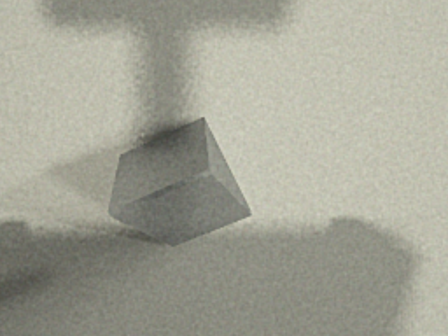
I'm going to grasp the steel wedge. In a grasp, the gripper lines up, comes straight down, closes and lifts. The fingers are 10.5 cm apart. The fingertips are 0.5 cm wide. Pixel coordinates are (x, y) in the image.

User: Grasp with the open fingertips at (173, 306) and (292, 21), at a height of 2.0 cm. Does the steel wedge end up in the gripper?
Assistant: No
